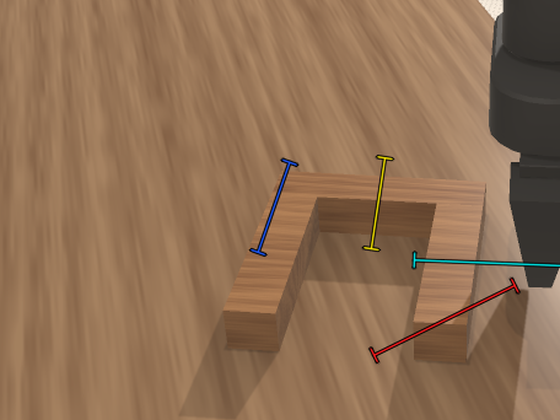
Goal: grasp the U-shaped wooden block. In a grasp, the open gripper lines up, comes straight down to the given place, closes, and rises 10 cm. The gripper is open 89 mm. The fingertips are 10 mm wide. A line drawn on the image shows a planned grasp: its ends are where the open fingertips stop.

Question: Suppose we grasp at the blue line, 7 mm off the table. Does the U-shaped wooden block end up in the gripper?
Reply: No.
